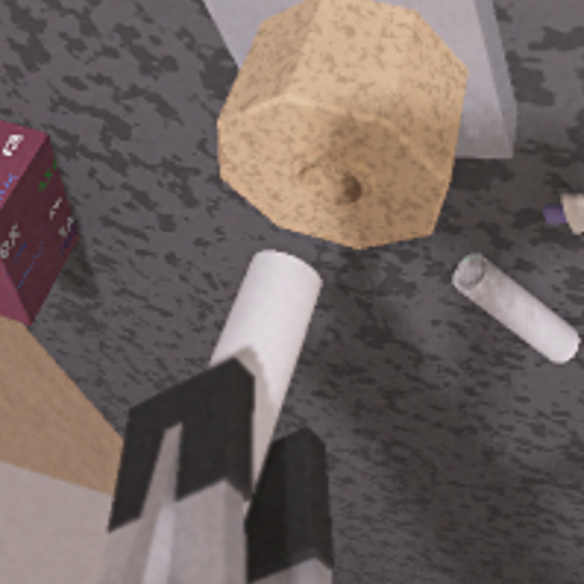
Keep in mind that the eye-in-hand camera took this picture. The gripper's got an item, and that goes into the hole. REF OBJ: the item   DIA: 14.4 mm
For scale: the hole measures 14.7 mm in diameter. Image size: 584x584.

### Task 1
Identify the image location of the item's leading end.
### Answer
(286, 273)

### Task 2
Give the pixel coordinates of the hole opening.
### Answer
(329, 184)

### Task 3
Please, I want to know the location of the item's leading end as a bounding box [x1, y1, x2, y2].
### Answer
[252, 251, 321, 293]

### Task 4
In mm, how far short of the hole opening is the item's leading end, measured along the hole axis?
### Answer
25 mm

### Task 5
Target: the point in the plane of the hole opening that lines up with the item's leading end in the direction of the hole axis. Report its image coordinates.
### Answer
(318, 170)

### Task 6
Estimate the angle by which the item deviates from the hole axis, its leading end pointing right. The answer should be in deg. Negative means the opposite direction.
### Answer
2.8

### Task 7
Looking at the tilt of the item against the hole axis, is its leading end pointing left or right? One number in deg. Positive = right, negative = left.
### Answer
2.8

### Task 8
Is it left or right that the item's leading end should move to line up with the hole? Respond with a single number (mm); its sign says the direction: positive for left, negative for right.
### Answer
-3

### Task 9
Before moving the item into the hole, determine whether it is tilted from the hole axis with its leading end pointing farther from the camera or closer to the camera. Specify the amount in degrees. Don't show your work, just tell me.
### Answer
0.6° farther
